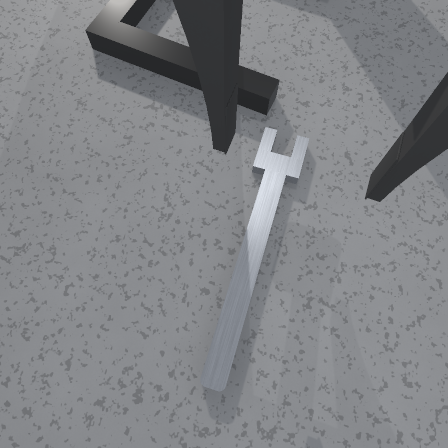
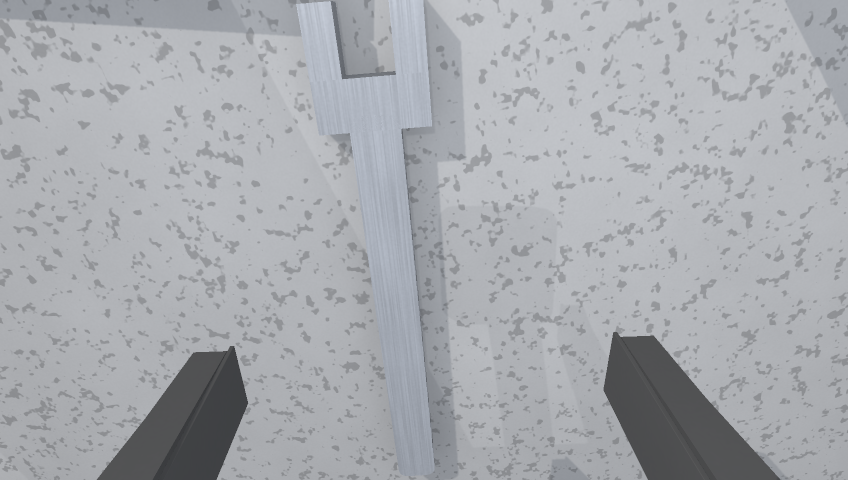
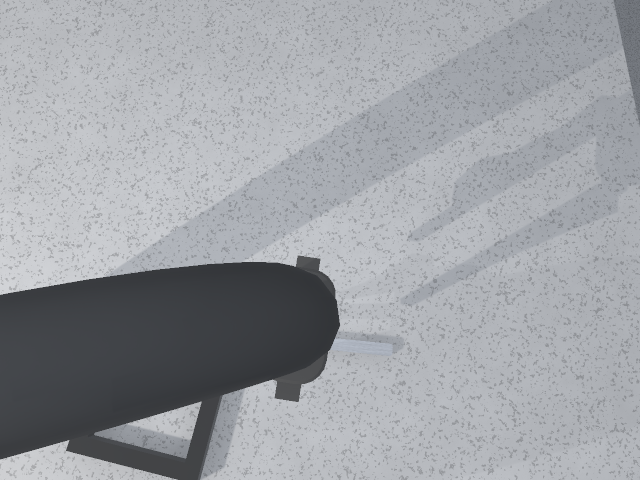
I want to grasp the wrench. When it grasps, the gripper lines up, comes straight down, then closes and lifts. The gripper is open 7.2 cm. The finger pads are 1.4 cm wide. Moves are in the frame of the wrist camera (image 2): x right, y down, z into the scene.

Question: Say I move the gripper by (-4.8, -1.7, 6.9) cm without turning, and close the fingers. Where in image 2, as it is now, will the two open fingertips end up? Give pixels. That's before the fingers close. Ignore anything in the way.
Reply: (175, 266) and (388, 259)

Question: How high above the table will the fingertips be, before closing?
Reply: 0.6 cm

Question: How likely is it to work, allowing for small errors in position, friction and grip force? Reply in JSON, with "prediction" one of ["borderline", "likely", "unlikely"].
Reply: {"prediction": "unlikely"}

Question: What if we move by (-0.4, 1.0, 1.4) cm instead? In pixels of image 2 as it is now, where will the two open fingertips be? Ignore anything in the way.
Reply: (245, 401) and (564, 389)

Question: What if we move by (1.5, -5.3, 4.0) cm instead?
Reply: (349, 144) and (606, 135)

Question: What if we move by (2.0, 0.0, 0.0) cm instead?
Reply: (343, 375) and (709, 361)

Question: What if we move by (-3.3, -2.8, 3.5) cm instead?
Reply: (168, 234) and (436, 224)

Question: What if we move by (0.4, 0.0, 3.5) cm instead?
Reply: (303, 339) and (572, 329)

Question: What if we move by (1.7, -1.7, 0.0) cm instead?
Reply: (330, 287) and (696, 274)
